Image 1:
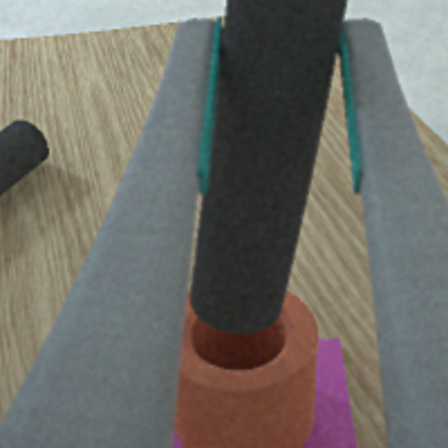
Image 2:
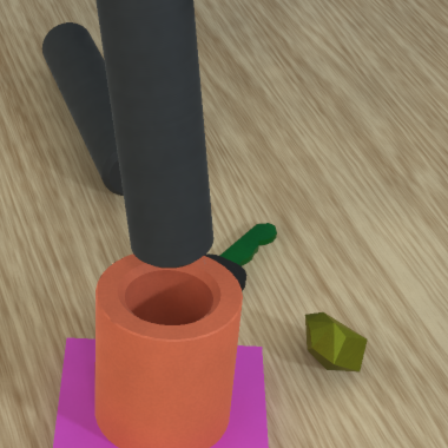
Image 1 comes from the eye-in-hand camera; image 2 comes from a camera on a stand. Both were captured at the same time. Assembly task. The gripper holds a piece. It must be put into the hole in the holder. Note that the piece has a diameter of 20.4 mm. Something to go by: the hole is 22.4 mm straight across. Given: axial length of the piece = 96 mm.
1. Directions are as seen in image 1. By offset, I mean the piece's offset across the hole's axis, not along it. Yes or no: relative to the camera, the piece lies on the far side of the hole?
No

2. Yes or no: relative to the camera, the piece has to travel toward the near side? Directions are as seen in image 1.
No

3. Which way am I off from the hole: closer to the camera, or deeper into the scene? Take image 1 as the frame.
Closer to the camera.

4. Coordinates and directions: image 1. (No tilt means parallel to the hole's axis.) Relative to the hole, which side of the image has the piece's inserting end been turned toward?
Left
